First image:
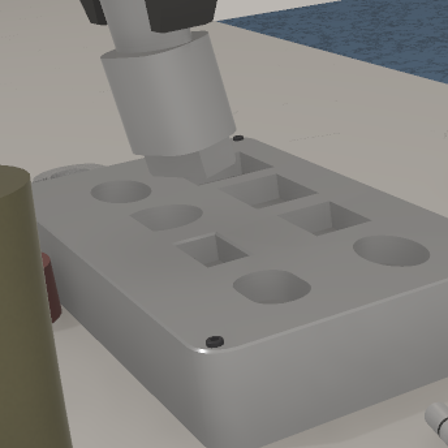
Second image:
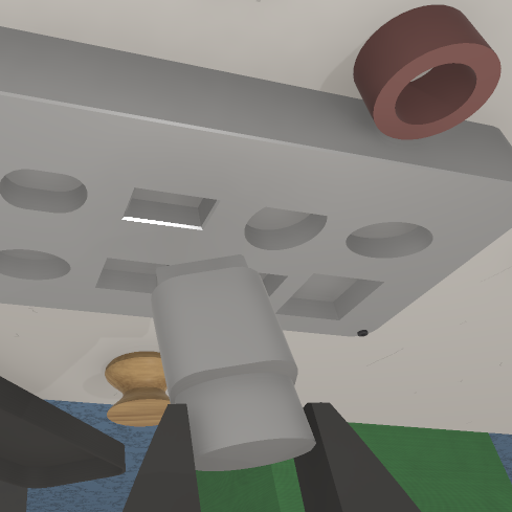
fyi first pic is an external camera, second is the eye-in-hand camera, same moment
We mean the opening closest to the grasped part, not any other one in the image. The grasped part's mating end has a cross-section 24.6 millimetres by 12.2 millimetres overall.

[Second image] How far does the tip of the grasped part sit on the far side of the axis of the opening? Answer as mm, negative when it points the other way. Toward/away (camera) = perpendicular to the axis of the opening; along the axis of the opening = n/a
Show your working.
The second image: tip at (198, 274), opening at (170, 210)
The first image: tip at (193, 169), opening at (211, 248)
Let g be the gap along the axis, d the offset away from the second image's camera, and s the offset to the right in the second image
s ≈ 5.4 mm
In the second image it looks 19.2 mm out along the axis: 0.76 g + 0.65 d - 0.01 s = 19.2
In the first image it looks -1.6 mm across the axis (right is positive): 0.69 d - 0.72 s = -1.6
Solving: g = 22.5 mm, d = 3.3 mm
Final answer: +3.3
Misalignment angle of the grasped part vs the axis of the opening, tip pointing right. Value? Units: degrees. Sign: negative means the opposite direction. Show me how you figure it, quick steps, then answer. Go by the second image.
Tip at (198, 274)
50 mm back along its center line: (249, 445)
If it were straight, that would be at (227, 456)
The difference has a component of 22.5 px right
At about 4.55 px/mm, that's 22.5 / 4.55 = 4.9 mm
Its tail end leans asin(4.9 / 50) = 6° that way, so its tip points left
Final answer: -6
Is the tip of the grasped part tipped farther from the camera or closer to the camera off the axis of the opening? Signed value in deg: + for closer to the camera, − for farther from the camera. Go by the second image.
-6
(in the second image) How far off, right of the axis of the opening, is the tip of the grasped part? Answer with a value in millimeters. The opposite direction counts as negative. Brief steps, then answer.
Tip at (198, 274), opening at (170, 210)
Gap along the axis ≈ 22.5 mm
Pushed straight in, it lands at (189, 214)
Its miss has a component of 17.8 px right
Scale that way ≈ 3.27 px/mm
Offset = 17.8 / 3.27 = 5.4 mm
Final answer: +5.4
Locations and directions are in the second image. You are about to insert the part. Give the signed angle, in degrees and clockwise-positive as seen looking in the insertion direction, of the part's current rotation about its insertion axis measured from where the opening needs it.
-20°
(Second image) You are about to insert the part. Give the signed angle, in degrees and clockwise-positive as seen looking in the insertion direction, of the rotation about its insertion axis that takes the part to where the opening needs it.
+20°
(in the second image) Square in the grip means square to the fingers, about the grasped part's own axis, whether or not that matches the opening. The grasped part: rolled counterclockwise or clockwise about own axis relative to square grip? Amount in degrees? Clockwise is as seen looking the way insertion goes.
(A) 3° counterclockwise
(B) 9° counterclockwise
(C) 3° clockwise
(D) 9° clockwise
B
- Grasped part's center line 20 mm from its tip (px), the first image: (172, 103)
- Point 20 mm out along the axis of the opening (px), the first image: (201, 183)
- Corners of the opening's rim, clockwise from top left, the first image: (174, 243), (214, 232), (251, 254), (208, 266)
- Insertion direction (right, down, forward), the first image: [0.08, 0.90, 0.42]
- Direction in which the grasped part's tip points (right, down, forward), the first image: [0.22, 0.87, 0.44]
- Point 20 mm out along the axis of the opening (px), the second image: (177, 263)
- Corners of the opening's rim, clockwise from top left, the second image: (136, 189), (217, 201), (201, 228), (124, 218)
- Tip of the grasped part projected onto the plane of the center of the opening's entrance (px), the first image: (205, 242)
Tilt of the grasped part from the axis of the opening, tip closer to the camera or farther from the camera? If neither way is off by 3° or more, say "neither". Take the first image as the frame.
neither
